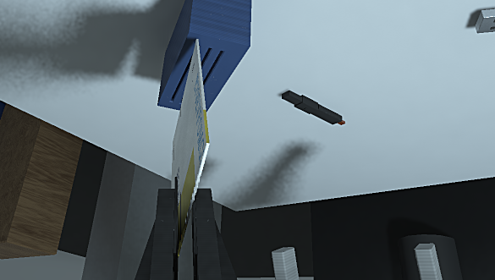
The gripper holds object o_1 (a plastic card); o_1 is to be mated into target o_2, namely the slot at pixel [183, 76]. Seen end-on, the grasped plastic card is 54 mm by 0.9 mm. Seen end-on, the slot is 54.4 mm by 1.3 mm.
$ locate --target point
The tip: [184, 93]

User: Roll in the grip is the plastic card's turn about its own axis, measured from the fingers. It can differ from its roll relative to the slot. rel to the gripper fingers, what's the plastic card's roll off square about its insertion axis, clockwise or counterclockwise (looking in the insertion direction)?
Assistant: clockwise

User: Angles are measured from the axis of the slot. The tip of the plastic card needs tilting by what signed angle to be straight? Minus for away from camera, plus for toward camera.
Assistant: +34°

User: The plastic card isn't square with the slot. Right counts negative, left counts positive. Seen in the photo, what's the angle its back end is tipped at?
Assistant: -3°

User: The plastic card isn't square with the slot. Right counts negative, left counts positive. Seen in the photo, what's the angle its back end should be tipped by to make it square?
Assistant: 3°

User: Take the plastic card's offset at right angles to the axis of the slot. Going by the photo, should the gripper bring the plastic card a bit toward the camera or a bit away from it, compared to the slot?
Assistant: A bit away from the camera, 10.0 mm.

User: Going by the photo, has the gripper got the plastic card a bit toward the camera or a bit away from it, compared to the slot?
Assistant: A bit toward the camera, 10.0 mm.

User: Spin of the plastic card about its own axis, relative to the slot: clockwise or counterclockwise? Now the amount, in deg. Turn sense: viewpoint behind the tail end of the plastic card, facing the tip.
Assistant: 4 deg counterclockwise

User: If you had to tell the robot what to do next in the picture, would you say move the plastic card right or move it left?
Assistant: I'd say move it left.

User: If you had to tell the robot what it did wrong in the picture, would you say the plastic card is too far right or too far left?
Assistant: I'd say it's too far right.
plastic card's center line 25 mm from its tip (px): [185, 119]
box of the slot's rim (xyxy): [170, 46, 199, 101]
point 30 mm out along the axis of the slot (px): [176, 130]
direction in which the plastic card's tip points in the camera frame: [0.02, -0.44, 0.90]
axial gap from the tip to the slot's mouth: 15.5 mm
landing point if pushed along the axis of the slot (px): [187, 65]
